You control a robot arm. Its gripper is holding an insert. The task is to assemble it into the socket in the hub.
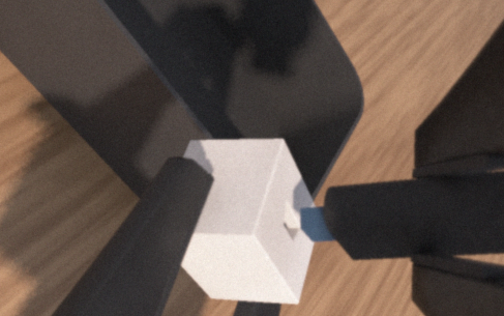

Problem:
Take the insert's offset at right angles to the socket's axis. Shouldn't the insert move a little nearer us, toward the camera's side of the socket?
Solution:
No

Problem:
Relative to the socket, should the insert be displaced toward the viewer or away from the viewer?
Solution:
Away from the viewer

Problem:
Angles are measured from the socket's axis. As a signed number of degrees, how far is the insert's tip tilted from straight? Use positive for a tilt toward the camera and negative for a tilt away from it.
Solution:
-5°

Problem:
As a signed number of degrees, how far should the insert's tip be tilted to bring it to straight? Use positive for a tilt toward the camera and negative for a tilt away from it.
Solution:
+5°

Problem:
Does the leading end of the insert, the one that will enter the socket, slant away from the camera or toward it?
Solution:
away

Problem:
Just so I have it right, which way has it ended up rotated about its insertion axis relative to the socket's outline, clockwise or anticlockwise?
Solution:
Anticlockwise

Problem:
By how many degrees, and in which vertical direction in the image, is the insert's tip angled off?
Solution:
5° down

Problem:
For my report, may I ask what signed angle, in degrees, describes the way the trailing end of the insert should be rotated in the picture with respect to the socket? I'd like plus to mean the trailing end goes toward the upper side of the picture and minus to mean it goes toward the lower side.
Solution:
-5°

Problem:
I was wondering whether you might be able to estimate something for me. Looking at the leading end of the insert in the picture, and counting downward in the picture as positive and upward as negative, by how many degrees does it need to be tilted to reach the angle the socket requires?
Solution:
-5°
